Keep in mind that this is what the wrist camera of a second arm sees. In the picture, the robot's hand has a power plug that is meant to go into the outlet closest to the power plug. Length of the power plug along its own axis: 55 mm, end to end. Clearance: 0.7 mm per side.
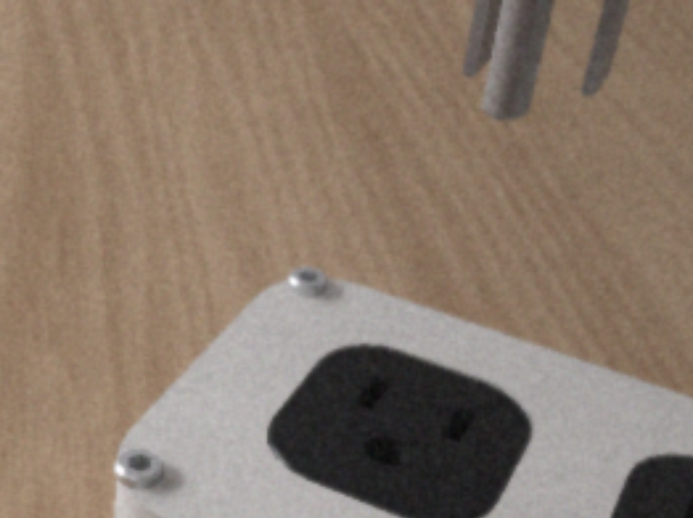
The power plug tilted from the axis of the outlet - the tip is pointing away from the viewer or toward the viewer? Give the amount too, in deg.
Toward, 2°

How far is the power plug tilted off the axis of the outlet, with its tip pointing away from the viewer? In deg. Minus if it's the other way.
-2

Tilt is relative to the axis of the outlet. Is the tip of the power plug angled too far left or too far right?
Too far right

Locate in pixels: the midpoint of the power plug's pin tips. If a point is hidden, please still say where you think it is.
(520, 93)

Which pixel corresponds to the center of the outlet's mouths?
(402, 427)

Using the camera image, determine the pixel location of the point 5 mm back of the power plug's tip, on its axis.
(532, 42)

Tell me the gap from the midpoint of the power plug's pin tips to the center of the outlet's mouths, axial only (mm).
44.1 mm

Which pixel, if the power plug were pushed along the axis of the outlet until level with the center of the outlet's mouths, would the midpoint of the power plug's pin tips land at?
(417, 425)
